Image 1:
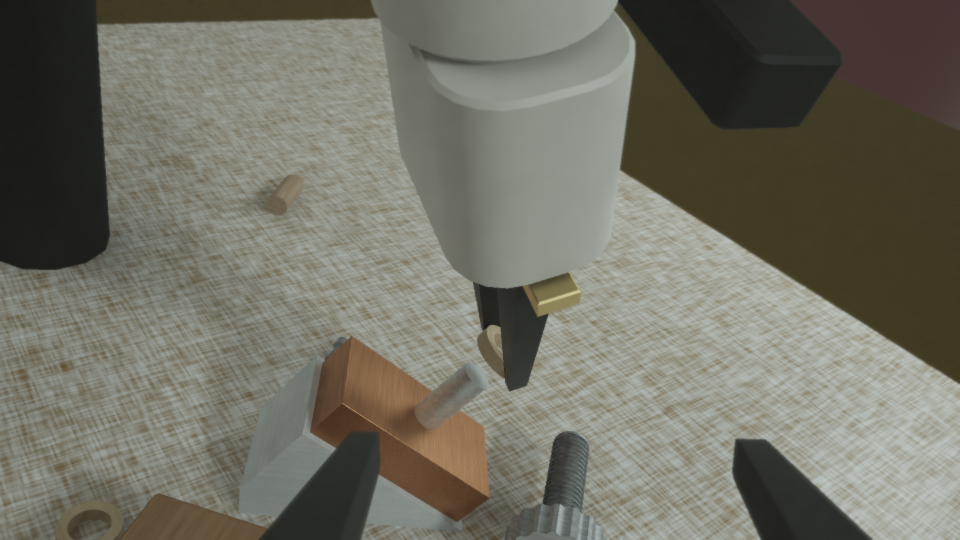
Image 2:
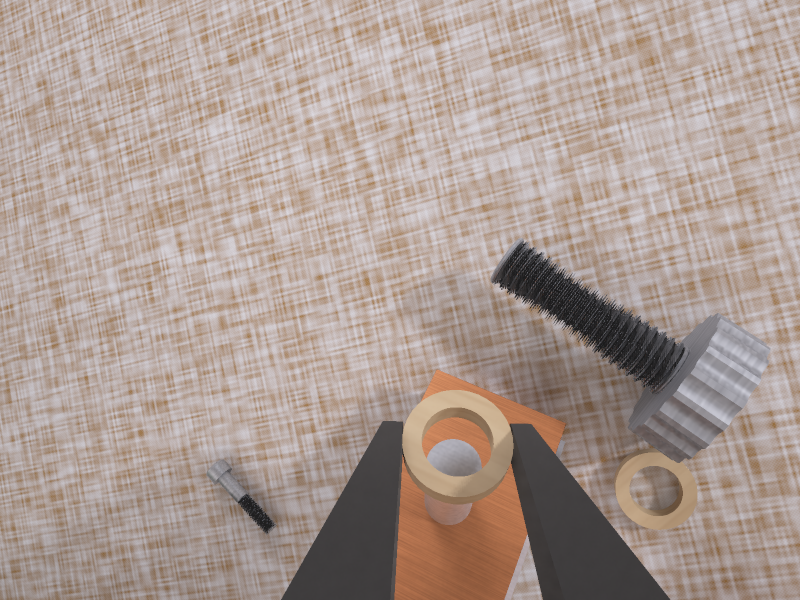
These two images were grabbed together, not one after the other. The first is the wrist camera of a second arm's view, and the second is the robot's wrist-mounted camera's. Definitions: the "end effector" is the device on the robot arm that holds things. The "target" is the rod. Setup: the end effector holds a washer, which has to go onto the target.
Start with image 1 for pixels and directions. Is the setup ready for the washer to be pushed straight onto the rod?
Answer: Yes. It's lined up and straight, so push it straight on.

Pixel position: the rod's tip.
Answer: [476, 375]

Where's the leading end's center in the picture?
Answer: [497, 357]

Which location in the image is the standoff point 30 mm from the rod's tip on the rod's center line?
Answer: [533, 328]

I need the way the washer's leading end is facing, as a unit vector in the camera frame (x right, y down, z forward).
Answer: [-0.70, 0.62, 0.36]

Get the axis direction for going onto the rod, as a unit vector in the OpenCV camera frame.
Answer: [-0.70, 0.62, 0.36]

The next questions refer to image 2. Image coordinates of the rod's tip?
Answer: [453, 466]

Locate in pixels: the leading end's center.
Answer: [456, 450]

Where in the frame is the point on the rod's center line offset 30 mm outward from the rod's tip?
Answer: [462, 414]

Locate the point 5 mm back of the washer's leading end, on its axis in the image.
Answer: [457, 441]

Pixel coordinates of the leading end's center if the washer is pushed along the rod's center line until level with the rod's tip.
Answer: [453, 467]

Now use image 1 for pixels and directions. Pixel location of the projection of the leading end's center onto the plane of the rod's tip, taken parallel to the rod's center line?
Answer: [476, 374]

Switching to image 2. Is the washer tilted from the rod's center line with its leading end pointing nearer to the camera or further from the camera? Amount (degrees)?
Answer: 0 degrees

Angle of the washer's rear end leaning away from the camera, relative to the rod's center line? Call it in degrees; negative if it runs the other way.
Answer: 0

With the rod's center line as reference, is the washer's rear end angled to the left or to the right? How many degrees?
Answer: 0 degrees
